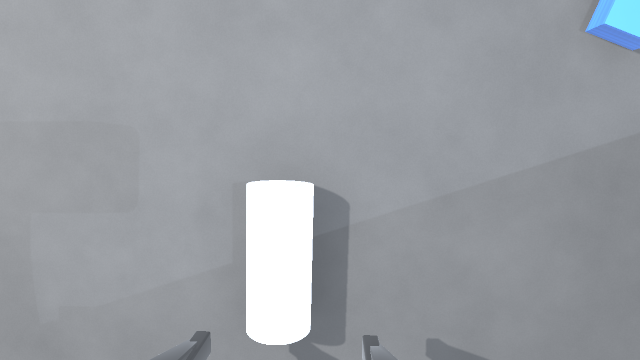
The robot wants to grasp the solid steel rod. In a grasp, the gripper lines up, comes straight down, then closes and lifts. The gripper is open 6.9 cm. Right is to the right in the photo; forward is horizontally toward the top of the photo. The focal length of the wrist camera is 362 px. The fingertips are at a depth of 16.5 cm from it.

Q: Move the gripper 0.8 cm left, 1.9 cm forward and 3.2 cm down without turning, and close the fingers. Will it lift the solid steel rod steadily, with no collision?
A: Yes.

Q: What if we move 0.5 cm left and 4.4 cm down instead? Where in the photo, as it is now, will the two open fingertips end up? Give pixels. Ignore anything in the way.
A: (229, 299) and (348, 302)

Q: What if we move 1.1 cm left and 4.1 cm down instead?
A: (215, 302) and (336, 304)

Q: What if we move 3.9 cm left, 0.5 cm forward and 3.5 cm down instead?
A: (163, 298) and (286, 300)

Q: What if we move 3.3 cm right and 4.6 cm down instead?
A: (293, 299) and (413, 301)

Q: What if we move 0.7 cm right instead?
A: (225, 342) and (376, 346)

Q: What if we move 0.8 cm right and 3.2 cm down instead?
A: (245, 310) and (372, 313)
